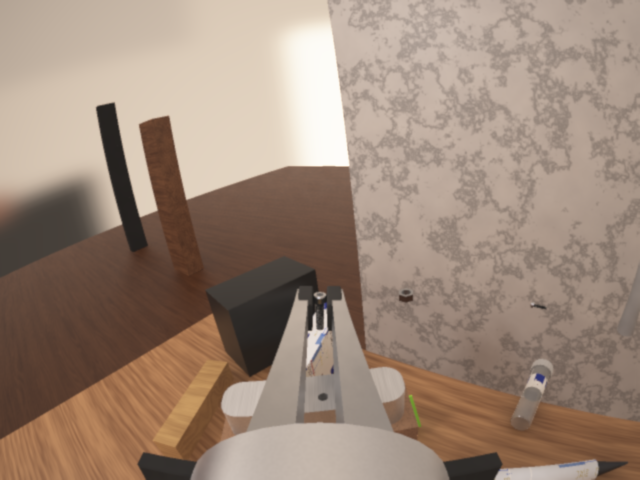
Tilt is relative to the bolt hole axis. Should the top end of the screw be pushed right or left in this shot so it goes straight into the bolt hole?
Left.
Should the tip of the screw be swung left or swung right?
It should be swung right.
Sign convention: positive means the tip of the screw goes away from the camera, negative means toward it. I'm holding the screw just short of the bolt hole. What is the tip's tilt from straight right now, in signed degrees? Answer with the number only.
-4
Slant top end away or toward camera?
toward
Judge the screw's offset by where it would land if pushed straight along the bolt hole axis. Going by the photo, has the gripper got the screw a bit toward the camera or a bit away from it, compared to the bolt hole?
A bit away from the camera, 43.7 mm.
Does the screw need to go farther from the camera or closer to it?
Closer to the camera, by 43.7 mm.
